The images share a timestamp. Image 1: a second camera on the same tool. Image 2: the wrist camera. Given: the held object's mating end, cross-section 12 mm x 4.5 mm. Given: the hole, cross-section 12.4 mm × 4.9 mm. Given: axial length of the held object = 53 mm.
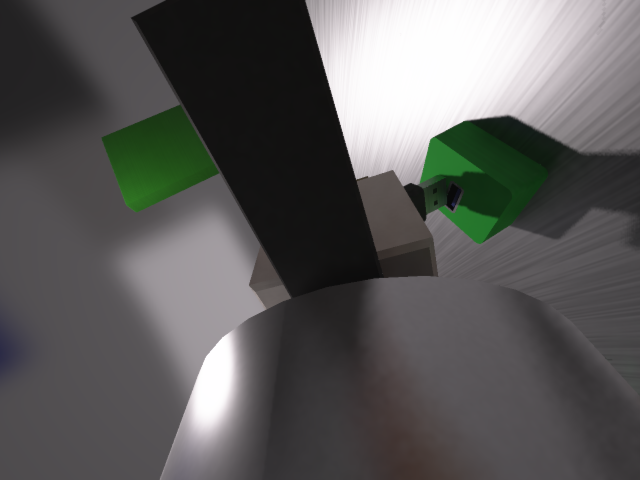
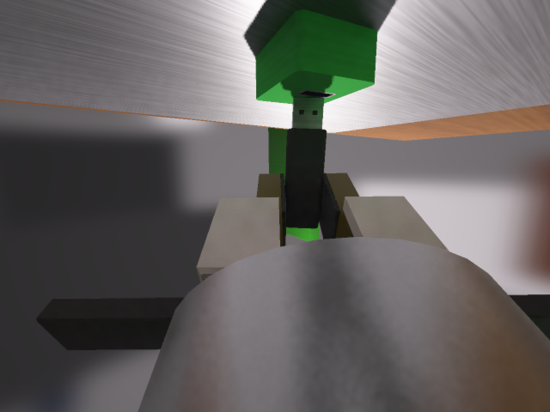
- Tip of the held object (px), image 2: [308, 98]
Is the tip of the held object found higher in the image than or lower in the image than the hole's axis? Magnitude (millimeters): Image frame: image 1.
Higher, 4.7 mm
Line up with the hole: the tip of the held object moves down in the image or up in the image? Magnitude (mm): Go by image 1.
Down, 4.7 mm
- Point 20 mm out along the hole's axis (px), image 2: [315, 148]
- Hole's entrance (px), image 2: [316, 94]
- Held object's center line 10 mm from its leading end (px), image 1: [422, 199]
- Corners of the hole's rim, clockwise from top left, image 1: [452, 182], [462, 190], [453, 211], [444, 203]
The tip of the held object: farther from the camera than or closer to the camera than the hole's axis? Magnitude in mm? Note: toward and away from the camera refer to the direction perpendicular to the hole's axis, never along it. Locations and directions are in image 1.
Farther, 1.9 mm
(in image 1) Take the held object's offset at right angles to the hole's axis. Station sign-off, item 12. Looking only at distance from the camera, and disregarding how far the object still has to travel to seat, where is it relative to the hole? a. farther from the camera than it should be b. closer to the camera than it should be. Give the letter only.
a
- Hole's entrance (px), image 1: [452, 197]
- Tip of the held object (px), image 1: [442, 189]
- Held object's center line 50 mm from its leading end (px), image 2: [301, 220]
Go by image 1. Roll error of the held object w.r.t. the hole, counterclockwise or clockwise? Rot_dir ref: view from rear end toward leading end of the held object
Counterclockwise
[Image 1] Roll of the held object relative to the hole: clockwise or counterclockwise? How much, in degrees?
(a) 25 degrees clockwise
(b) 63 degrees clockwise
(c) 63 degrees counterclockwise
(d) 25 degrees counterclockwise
d
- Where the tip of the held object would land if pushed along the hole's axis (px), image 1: [443, 188]
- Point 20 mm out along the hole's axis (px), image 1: [411, 221]
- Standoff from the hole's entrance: 0.4 mm
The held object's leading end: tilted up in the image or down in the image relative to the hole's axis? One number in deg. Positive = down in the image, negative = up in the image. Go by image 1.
2
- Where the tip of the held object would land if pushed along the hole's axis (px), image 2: [308, 97]
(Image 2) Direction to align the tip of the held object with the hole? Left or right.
Right
